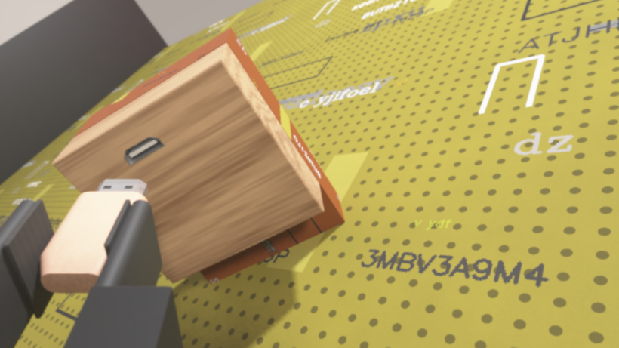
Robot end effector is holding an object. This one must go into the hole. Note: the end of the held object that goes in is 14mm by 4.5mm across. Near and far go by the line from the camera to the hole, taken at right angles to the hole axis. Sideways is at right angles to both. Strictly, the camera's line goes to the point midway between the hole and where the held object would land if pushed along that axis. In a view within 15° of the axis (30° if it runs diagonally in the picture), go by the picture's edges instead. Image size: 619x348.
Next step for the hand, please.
Tilt the object's back end 2.3° toward the viewer, pivoting on its tip. Roll it 30.8° anticlockwise, as seen from its back end. Then push it straight in.
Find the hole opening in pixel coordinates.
[142, 149]
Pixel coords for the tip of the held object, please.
[124, 185]
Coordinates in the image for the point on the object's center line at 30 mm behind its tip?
[86, 257]
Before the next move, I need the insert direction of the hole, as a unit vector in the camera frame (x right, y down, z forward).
[-0.02, -0.50, 0.87]
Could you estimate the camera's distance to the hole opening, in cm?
15.5 cm
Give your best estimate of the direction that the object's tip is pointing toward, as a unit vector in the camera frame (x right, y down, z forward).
[0.00, -0.53, 0.85]
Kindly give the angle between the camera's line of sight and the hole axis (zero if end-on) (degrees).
32.5°
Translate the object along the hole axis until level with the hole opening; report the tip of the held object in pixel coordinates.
[142, 149]
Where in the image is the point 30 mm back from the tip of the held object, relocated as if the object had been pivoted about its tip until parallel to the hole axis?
[88, 254]
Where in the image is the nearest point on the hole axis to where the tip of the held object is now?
[123, 185]
